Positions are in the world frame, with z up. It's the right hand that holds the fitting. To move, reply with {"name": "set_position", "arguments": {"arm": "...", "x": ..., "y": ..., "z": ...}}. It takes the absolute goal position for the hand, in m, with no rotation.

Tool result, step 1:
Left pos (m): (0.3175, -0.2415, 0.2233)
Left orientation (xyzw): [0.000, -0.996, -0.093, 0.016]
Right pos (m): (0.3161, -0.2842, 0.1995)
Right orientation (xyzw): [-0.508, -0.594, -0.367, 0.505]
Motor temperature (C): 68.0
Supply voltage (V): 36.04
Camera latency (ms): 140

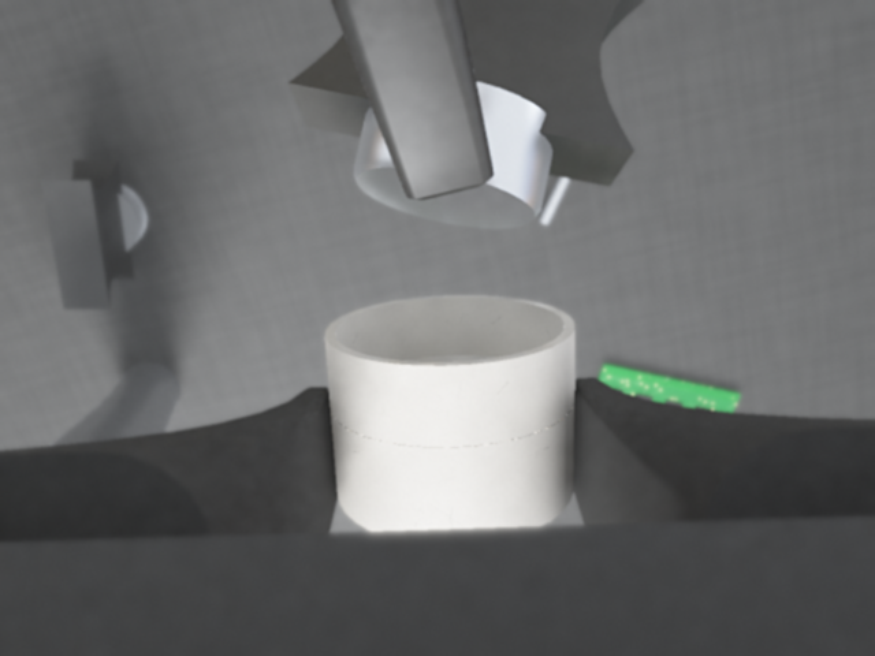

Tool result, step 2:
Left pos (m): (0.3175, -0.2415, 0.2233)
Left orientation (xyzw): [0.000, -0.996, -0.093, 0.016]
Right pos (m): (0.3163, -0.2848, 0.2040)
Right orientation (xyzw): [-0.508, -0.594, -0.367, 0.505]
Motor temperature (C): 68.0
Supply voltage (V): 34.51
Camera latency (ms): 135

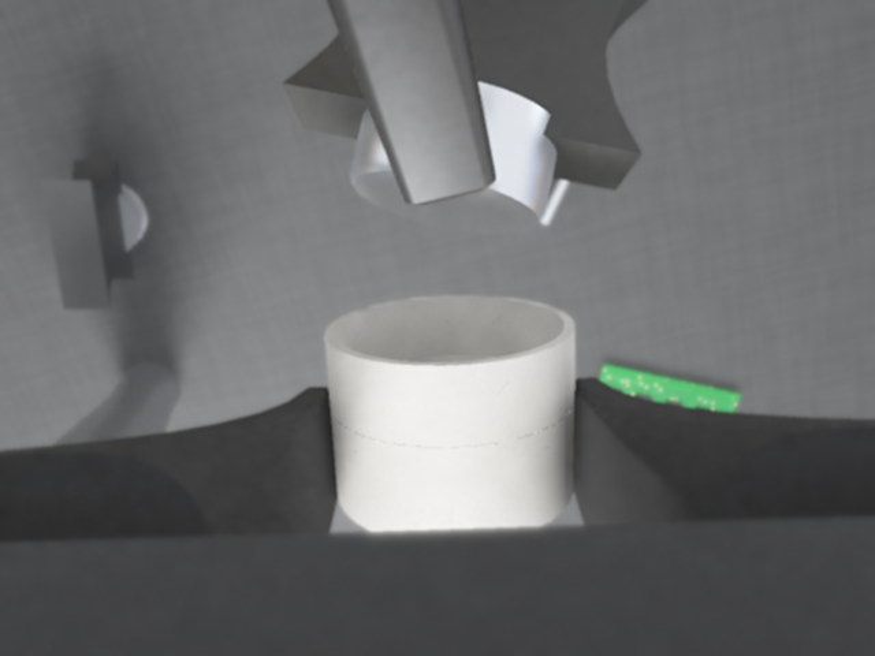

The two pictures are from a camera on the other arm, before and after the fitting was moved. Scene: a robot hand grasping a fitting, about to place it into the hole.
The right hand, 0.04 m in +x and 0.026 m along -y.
{"name": "set_position", "arguments": {"arm": "right", "x": 0.3563, "y": -0.3108, "z": 0.2040}}
